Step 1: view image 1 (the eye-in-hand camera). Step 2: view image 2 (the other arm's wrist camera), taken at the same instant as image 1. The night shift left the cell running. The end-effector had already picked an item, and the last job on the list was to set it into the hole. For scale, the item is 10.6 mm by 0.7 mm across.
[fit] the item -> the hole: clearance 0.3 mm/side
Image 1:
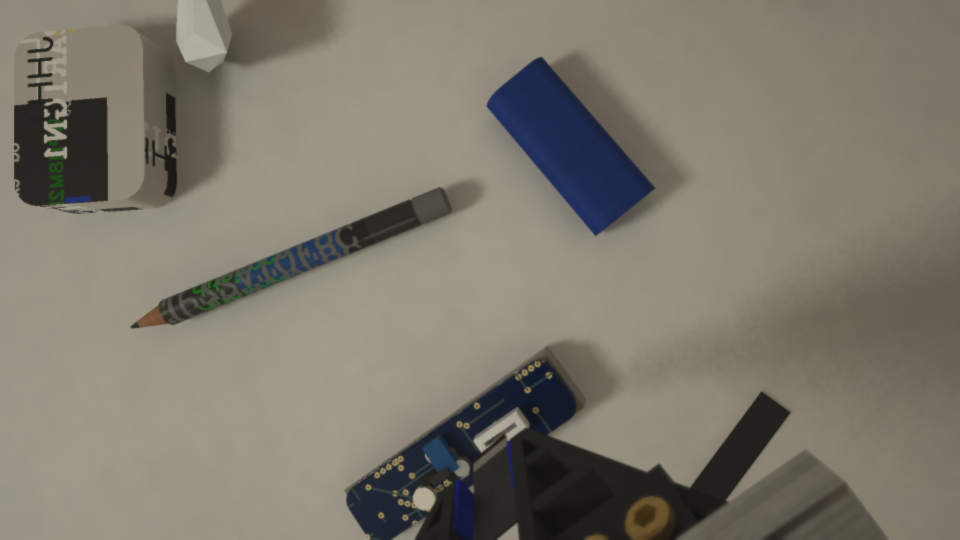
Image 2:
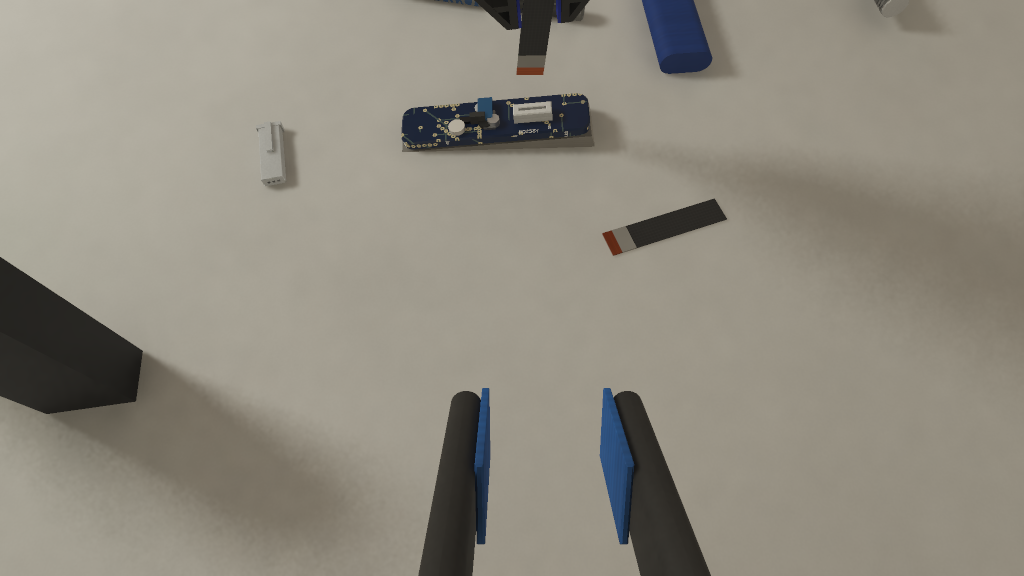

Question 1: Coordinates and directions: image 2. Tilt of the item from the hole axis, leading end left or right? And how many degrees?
left, 9 deg
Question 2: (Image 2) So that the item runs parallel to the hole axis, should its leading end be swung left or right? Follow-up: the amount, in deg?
right, 9 deg
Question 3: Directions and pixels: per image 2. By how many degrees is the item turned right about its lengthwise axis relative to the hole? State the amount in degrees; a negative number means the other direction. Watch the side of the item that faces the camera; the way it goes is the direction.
3
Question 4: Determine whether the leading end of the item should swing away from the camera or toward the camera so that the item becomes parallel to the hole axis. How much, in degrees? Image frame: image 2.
toward, 3 deg
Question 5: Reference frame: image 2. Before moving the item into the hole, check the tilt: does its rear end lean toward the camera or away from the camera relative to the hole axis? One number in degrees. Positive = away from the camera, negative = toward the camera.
-3
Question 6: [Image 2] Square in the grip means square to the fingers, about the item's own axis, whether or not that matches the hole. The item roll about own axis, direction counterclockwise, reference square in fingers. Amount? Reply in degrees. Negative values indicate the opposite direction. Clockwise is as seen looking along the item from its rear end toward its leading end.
0
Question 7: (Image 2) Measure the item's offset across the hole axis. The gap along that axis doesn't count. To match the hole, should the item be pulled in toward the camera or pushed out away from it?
Pulled in
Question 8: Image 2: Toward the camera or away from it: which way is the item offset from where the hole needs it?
Away
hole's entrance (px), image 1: [500, 435]
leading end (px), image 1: [490, 447]
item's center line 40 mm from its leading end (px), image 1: [496, 511]
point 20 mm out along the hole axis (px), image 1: [493, 460]
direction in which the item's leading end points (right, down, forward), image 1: [-0.01, 0.07, 1.00]
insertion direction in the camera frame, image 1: [0.14, 0.01, 0.99]
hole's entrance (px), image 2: [532, 107]
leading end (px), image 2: [529, 74]
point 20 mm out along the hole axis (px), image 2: [529, 71]
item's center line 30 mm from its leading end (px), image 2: [537, 11]
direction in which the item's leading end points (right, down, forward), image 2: [-0.07, 0.42, 0.91]
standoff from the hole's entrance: 16.1 mm
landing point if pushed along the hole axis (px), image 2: [532, 103]
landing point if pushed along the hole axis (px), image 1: [496, 428]
